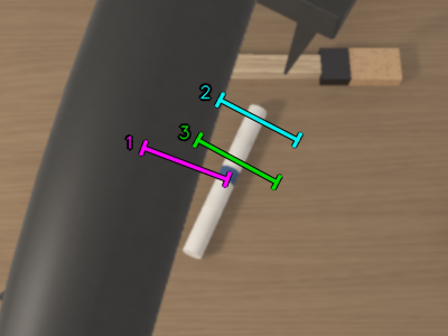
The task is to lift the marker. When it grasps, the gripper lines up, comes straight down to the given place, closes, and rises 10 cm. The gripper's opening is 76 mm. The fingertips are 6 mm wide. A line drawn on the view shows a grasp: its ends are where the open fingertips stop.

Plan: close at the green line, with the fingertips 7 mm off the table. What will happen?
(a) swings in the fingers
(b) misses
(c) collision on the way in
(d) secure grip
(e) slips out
d
